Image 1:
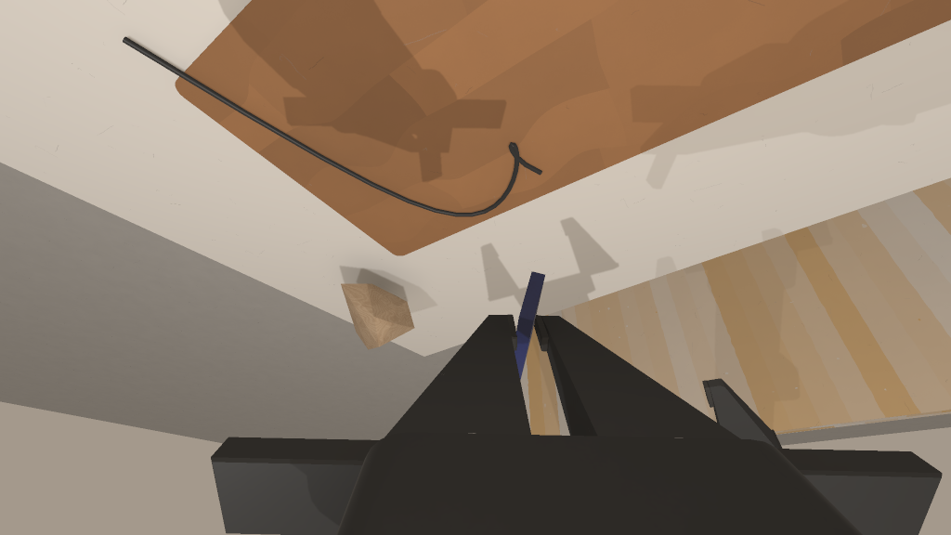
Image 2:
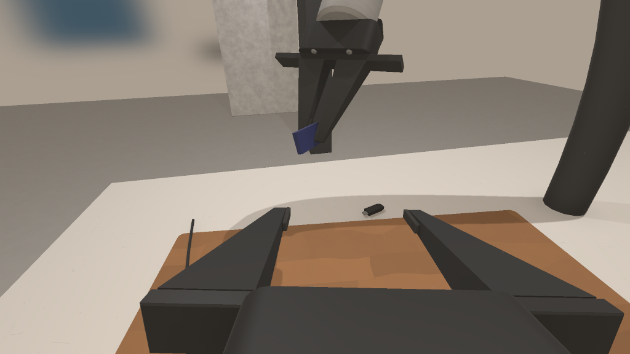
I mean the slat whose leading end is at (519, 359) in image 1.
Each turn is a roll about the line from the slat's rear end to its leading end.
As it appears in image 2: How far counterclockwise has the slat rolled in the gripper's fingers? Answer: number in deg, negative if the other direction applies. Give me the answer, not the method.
16

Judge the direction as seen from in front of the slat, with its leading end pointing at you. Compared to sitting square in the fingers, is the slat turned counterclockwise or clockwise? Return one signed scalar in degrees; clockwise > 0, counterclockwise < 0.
-16

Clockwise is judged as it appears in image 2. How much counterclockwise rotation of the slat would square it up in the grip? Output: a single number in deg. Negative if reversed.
-16

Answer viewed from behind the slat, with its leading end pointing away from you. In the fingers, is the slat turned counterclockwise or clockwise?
Clockwise
